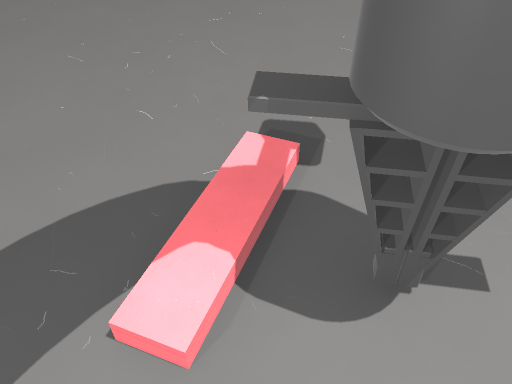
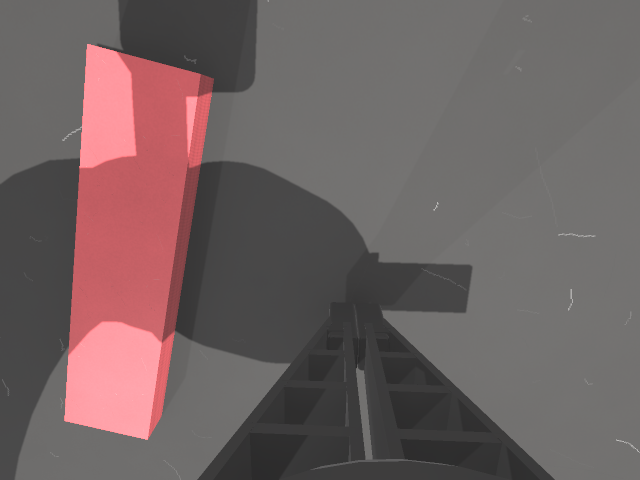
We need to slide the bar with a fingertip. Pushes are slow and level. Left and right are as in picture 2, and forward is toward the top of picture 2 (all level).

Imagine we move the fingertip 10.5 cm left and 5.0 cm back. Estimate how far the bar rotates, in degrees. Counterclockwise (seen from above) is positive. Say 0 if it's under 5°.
-18

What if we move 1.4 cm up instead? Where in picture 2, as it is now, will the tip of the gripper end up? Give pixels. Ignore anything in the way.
(356, 337)
